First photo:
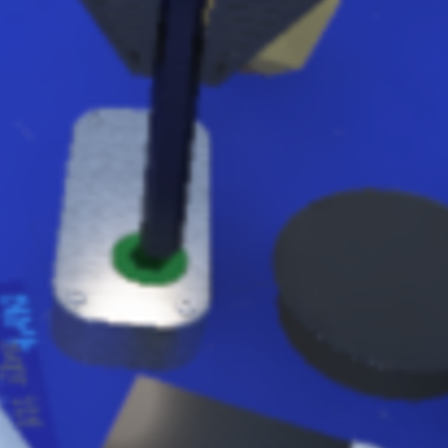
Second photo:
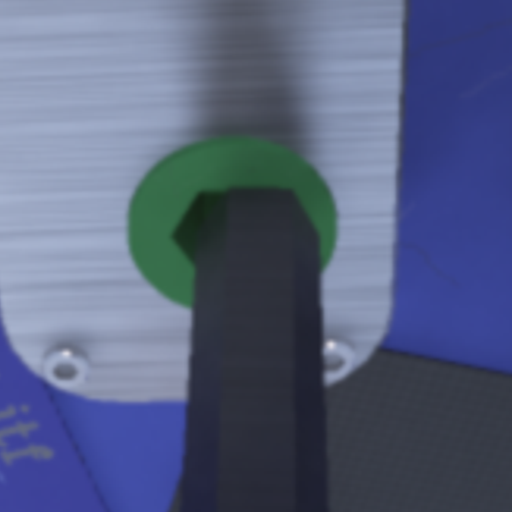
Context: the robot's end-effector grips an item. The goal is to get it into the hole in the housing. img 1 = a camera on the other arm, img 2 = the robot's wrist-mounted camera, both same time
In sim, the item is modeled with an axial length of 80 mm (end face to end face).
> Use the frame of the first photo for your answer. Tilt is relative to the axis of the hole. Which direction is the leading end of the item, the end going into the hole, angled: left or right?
right
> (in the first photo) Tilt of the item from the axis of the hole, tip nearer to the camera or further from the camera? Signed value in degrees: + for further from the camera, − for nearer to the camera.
-4.1
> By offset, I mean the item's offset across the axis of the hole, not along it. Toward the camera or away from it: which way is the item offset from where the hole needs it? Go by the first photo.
Away
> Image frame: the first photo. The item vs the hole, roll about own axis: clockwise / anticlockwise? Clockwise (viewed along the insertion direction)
clockwise
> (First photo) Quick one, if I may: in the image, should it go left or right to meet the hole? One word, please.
left
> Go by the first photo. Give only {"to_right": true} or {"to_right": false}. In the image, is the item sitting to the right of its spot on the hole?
{"to_right": true}
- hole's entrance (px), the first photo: [149, 257]
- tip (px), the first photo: [160, 247]
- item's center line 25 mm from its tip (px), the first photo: [169, 154]
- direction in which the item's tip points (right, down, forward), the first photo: [-0.02, 0.81, 0.58]
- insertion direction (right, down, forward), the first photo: [-0.04, 0.77, 0.64]
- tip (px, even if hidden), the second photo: [258, 229]
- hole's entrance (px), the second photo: [232, 234]
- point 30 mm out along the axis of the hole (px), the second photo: [236, 494]
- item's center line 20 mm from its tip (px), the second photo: [256, 381]
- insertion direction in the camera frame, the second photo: [0.01, -0.73, 0.69]
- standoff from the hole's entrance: 1.6 mm
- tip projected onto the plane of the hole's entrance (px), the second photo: [258, 217]
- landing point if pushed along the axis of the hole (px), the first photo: [160, 253]
